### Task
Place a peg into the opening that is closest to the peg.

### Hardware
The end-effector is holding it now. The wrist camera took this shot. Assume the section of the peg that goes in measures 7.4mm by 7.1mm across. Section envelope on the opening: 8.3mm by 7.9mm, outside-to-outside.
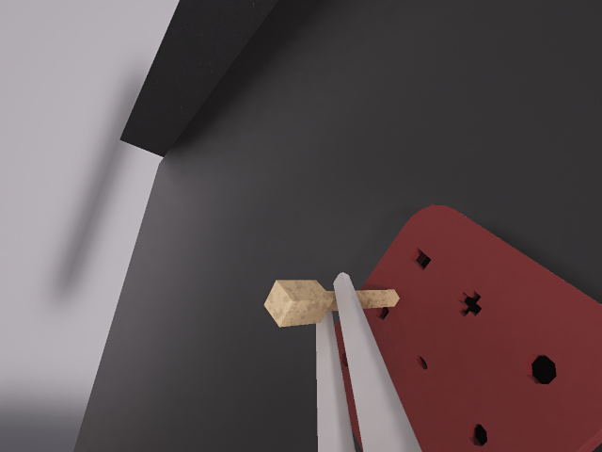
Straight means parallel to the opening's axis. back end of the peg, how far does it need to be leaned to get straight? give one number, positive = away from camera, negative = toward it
+11°

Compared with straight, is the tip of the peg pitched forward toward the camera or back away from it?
The tip is pitched back away from the camera.

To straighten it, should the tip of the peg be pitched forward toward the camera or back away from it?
The tip should be pitched forward toward the camera.

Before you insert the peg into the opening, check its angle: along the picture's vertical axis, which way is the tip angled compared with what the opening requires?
Up

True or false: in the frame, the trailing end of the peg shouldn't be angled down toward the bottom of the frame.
True

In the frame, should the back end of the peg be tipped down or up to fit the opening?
up

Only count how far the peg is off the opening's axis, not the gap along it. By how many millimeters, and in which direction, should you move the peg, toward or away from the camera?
5.2 mm away from the camera

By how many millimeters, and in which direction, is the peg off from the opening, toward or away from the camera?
5.2 mm toward the camera

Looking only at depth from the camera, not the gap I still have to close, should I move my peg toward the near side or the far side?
Toward the far side.

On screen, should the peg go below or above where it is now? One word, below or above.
below

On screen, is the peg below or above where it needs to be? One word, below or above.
above

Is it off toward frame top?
Yes
